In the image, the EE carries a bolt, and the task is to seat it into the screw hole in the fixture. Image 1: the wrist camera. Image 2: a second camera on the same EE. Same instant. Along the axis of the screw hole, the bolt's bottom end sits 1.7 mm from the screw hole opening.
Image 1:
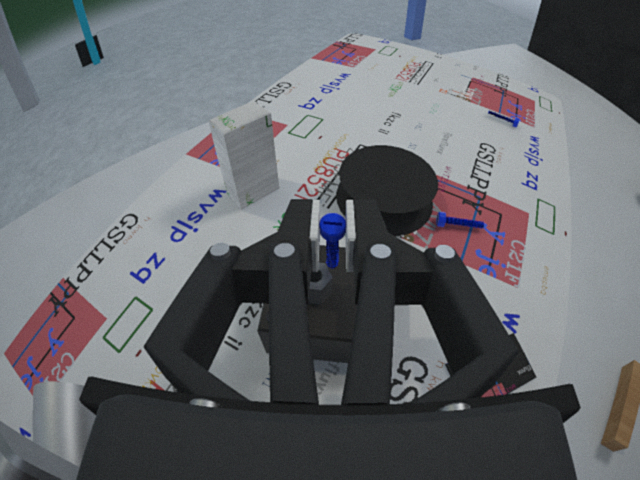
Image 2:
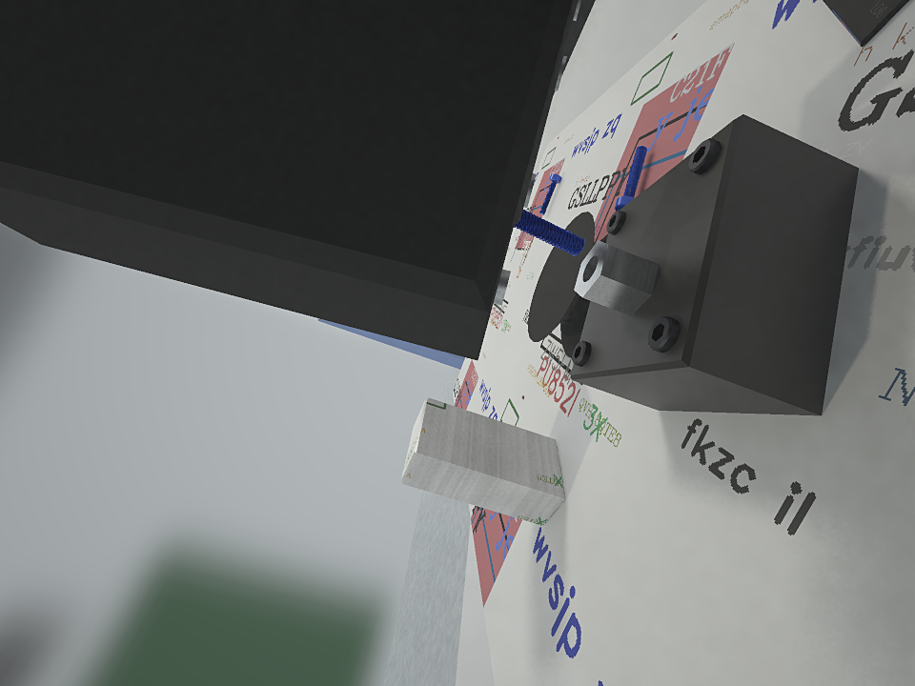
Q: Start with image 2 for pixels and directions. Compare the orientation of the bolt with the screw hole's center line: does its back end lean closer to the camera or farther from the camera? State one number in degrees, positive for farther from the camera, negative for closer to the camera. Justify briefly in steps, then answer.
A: If it were straight, the bolt would be seen about 72° from end-on
It's seen about 65° from end-on
Its back end leans 72 - 65 = 7° closer to the camera, so its tip points farther from the camera
So: -7

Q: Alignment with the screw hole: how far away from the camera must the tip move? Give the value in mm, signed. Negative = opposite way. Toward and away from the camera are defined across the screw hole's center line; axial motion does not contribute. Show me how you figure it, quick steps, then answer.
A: Image 2: tip at (579, 247), screw hole at (590, 268)
Image 1: tip at (332, 263), screw hole at (314, 275)
Let g be the gap along the axis, d the offset away from image 2's camera, and s the offset downward in image 2
s ≈ -3.0 mm
In image 2 it looks 3.8 mm out along the axis: 0.94 g + 0.34 d + 0.01 s = 3.8
In image 1 it looks 6.2 mm across the axis (right is positive): 0.59 d - 0.81 s = 6.2
Solving: g = 1.8 mm, d = 6.4 mm
So: -6.4

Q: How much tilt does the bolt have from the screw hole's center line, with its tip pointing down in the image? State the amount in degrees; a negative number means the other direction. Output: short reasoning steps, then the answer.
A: Tip at (579, 247)
10 mm back along its center line: (537, 227)
If it were straight, that would be at (534, 230)
The difference has a component of 3.2 px up in the image
At about 5.22 px/mm, that's 3.2 / 5.22 = 0.6 mm
Its back end leans asin(0.6 / 10) = 3° that way, so its tip points down in the image
So: 3
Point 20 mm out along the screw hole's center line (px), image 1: (313, 239)
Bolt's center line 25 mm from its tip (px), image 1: (332, 225)
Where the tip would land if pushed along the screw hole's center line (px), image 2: (586, 250)
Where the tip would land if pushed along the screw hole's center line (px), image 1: (332, 266)
